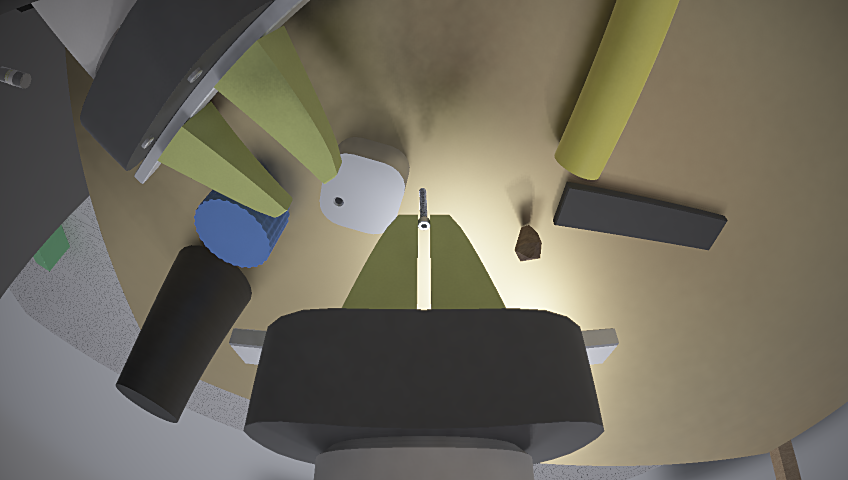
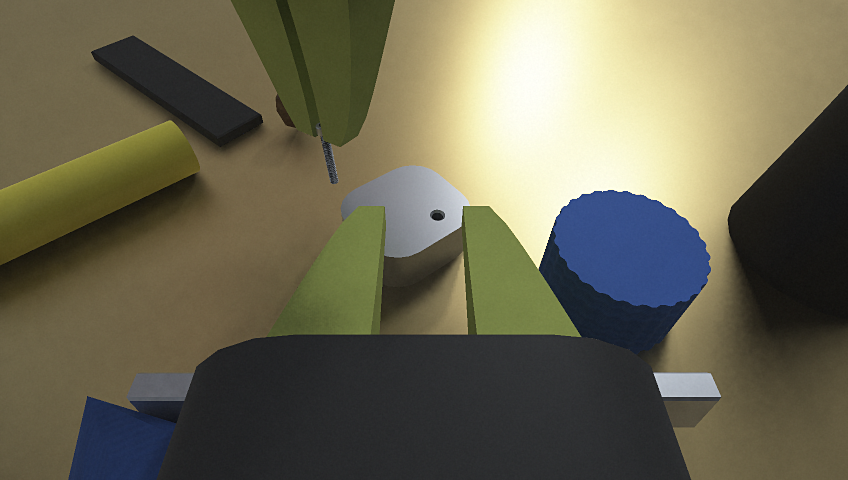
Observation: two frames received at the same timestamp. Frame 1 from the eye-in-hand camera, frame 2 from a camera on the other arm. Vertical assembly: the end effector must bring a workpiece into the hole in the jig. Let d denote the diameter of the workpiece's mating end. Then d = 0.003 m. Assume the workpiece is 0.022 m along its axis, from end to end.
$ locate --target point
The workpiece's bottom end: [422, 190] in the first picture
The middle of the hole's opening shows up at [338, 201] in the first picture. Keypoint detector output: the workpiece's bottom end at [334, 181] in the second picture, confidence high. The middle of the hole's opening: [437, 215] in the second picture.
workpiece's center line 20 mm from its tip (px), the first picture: [423, 221]
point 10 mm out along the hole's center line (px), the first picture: [331, 215]
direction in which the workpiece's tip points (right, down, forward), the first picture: [-0.03, -0.69, 0.73]
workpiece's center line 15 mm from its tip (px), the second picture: [326, 144]
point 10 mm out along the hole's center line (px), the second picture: [439, 193]
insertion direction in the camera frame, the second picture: [-0.03, 0.65, 0.76]
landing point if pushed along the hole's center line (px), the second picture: [334, 182]
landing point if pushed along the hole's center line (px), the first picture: [422, 190]

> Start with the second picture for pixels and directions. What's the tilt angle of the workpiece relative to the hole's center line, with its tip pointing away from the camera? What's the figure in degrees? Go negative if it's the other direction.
-6

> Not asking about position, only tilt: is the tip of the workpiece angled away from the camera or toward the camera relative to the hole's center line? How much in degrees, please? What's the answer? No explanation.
toward, 6°

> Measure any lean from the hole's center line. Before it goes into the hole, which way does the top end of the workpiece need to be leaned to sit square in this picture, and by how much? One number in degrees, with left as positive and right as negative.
-4°

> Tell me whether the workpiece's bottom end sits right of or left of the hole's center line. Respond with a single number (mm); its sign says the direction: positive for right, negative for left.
-34.3

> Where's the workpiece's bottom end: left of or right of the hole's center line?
left

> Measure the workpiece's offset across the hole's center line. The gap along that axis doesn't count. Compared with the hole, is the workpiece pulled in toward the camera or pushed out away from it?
Pushed out

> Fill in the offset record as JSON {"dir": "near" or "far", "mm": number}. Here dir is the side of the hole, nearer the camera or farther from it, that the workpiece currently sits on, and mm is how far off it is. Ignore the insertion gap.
{"dir": "far", "mm": 17.3}

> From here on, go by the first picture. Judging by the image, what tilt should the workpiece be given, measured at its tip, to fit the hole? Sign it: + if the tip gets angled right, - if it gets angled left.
7°

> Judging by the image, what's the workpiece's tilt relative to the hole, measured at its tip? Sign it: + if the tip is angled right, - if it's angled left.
-7°

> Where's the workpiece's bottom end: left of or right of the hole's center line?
right
